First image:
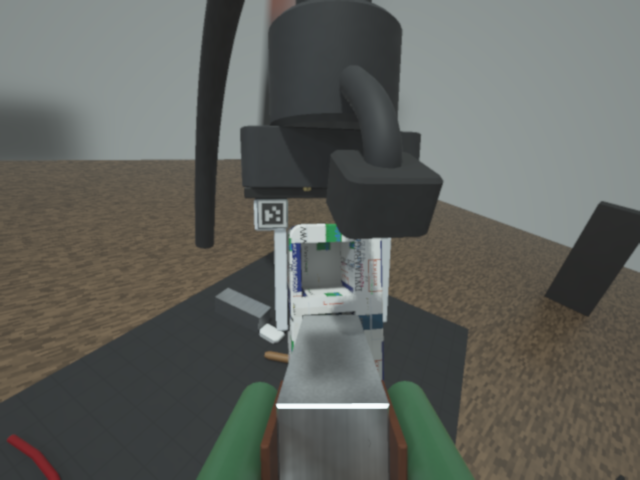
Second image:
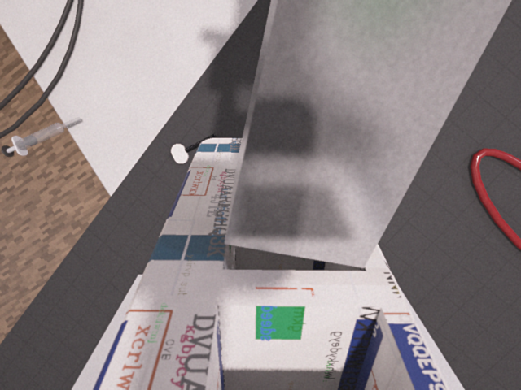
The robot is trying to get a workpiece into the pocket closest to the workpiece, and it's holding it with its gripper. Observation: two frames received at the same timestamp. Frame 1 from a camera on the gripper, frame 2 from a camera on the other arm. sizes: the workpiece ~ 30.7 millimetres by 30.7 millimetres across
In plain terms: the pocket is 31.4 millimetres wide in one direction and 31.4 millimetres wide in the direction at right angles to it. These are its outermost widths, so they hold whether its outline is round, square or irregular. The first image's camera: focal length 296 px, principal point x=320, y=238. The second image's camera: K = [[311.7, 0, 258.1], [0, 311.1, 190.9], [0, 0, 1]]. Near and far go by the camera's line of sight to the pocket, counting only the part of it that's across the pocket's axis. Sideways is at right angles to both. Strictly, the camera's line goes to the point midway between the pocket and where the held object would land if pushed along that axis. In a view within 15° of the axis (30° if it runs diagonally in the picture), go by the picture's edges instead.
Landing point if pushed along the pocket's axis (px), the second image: x=288, y=226
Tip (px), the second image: x=289, y=216
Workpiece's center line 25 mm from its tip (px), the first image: x=331, y=361
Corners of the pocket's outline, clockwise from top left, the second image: x=233, y=194, x=336, y=195, x=366, y=271, x=222, y=269
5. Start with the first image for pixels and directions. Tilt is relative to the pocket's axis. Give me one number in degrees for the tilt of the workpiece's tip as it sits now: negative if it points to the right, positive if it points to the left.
-10.3°
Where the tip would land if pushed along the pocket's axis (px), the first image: x=329, y=339
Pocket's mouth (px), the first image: x=329, y=339
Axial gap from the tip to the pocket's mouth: 3.3 mm
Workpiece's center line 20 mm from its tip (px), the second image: x=313, y=144
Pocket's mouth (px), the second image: x=289, y=226
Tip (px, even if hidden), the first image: x=331, y=342
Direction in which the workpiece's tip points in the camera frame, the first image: [0.03, -0.03, 1.00]
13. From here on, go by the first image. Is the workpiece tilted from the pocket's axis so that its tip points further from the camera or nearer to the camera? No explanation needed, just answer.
Further
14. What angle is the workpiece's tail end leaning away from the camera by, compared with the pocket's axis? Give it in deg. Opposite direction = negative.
-6.0
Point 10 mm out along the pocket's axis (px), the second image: x=291, y=193
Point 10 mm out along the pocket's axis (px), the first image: x=333, y=346
